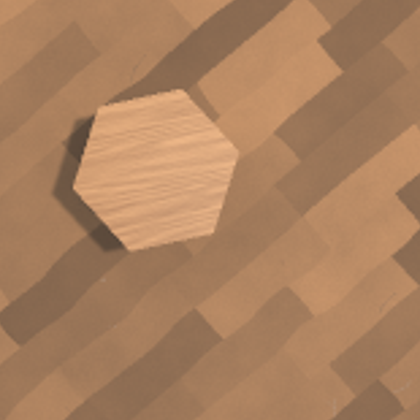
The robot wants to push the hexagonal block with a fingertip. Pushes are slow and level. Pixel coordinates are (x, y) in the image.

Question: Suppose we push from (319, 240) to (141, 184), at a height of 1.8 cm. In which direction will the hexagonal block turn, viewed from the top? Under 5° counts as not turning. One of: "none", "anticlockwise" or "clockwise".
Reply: clockwise

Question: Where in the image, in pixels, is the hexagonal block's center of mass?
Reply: (152, 173)
